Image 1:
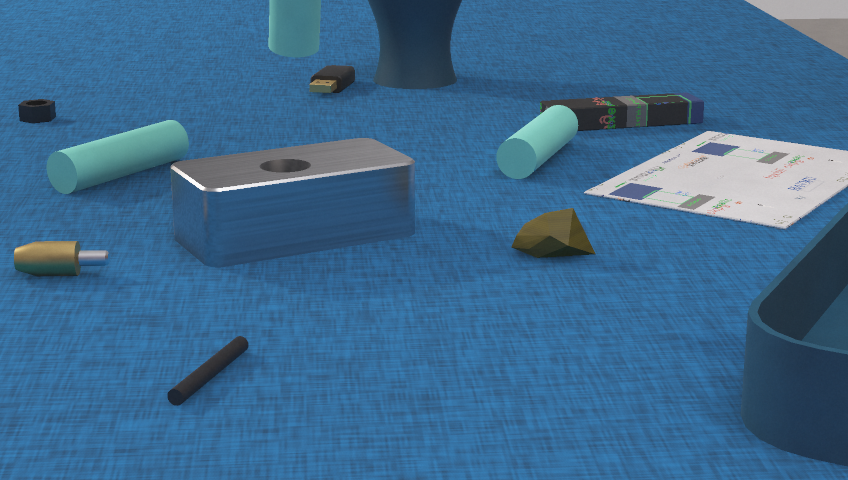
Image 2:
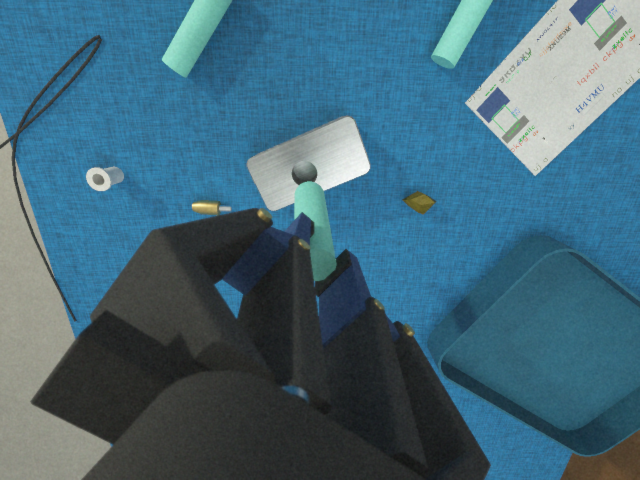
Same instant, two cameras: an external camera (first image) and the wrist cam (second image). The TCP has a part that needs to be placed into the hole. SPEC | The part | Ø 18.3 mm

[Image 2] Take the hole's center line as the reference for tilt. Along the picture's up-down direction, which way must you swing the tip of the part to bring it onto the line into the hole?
Downward
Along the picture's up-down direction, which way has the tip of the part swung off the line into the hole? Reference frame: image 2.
Upward
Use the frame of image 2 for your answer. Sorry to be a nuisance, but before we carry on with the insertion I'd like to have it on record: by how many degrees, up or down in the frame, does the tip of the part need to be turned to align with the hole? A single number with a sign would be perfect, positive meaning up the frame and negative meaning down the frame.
-13°
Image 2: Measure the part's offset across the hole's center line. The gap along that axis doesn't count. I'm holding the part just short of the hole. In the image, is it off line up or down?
down
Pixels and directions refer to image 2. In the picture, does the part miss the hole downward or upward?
It misses downward in the picture.
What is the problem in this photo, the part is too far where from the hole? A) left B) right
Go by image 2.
B
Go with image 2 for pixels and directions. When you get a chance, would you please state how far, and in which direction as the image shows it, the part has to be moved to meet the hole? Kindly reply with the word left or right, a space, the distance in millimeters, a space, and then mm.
left 4.5 mm
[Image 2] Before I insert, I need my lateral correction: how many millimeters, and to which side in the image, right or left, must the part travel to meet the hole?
4.5 mm, left
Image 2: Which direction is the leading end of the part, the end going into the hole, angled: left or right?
left
